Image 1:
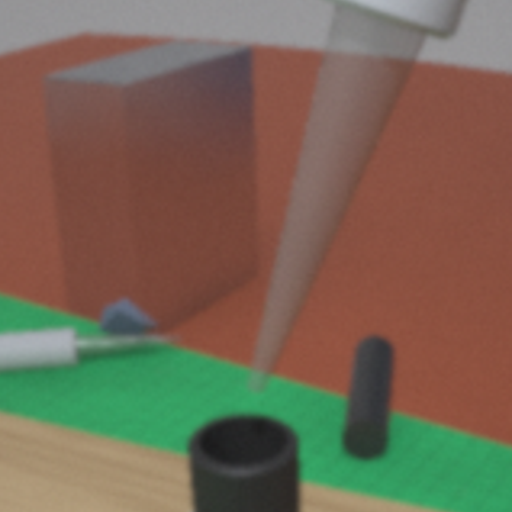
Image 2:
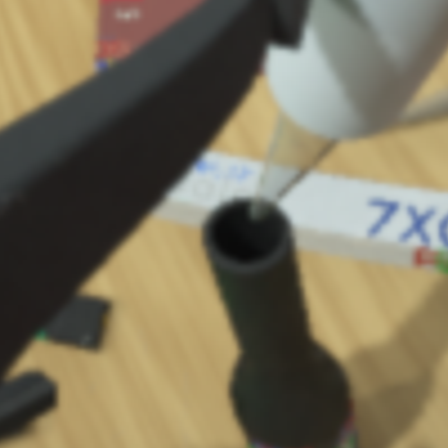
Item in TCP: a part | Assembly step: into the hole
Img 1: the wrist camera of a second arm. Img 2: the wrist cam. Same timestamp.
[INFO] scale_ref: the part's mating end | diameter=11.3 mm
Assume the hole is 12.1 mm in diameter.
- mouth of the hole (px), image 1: [243, 440]
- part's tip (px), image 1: [255, 388]
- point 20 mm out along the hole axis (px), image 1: [236, 305]
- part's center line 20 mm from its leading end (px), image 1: [302, 250]
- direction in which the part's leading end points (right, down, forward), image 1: [-0.30, 0.87, 0.40]
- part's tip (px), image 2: [257, 213]
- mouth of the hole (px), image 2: [246, 232]
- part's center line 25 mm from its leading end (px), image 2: [291, 157]
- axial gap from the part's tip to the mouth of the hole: 7.1 mm
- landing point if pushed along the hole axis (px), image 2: [261, 233]
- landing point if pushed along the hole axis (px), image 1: [257, 434]

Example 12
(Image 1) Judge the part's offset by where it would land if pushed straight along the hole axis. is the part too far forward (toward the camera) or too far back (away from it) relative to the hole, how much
too far back, 1.4 mm

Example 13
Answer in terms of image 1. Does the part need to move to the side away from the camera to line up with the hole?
No

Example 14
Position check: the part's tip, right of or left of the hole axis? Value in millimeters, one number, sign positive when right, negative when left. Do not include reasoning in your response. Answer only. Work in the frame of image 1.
2.0

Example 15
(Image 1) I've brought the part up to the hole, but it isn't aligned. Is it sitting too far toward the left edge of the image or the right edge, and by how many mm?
The right edge, 2.0 mm

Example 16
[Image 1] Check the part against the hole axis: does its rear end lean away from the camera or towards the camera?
away

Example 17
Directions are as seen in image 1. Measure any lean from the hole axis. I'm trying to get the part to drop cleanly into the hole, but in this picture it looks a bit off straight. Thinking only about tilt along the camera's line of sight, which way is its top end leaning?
Away from the camera

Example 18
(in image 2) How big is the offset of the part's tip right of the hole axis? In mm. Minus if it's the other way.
2.4

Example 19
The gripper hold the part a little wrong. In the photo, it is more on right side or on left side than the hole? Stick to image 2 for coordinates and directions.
Right side
